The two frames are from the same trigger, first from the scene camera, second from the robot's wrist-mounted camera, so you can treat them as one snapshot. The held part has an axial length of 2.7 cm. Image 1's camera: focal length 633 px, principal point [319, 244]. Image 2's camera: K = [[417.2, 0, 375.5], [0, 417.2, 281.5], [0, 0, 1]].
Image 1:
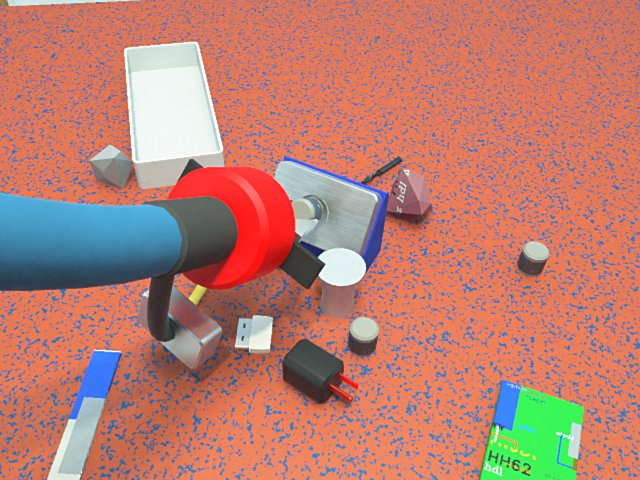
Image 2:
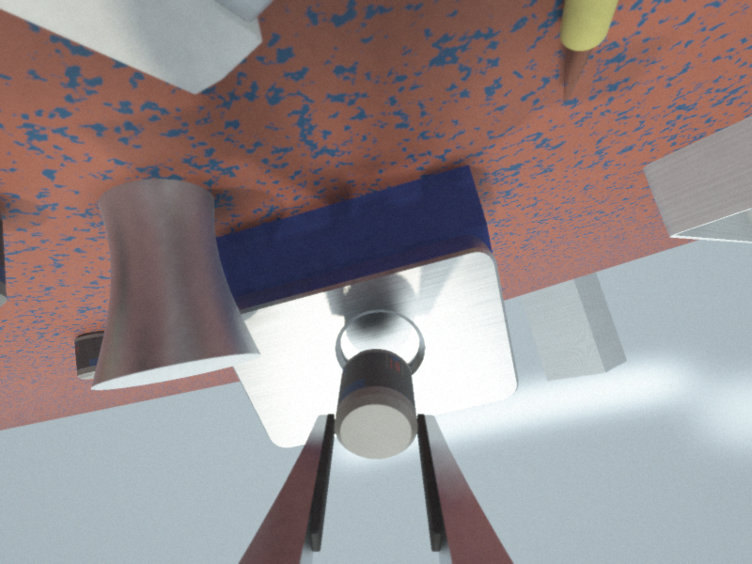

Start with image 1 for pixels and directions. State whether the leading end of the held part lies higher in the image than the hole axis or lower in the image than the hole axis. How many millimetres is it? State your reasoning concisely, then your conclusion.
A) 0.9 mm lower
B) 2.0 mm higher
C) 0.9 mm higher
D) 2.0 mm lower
Leading end at [311, 210], hole at [311, 212]
Gap along the axis ≈ 9.4 mm
Pushed straight in, it lands at [315, 209]
Its miss has a component of 2.2 px up in the image
Scale that way ≈ 1.1 px/mm
Offset = 2.2 / 1.1 = 2.0 mm
So: B

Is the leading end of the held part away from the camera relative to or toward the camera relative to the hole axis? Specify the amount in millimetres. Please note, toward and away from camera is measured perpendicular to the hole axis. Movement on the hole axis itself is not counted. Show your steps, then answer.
Image 1: leading end at [311, 210], hole at [311, 212]
Image 2: leading end at [376, 375], hole at [380, 350]
Let g be the gap along the axis, d the offset away from image 1's camera, and s the offset downward in image 1
s ≈ -2.0 mm
In image 1 it looks 0.1 mm out along the axis: 0.38 g + 0.92 d = 0.1
In image 2 it looks 8.6 mm out along the axis: 0.55 g - 0.59 d - 0.59 s = 8.6
Solving: g = 9.4 mm, d = -3.8 mm
So: 3.8 mm toward
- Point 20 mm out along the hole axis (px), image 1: [303, 214]
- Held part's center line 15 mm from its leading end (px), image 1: [304, 211]
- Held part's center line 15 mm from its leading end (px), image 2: [376, 404]
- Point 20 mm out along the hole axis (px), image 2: [380, 384]
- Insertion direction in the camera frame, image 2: [0.00, -0.40, 0.92]
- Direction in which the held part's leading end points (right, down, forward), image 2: [0.01, -0.40, 0.91]
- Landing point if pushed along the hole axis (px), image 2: [376, 359]

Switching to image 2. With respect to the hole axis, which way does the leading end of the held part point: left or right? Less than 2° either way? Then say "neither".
neither

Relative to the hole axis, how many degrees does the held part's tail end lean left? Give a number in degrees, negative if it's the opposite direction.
1
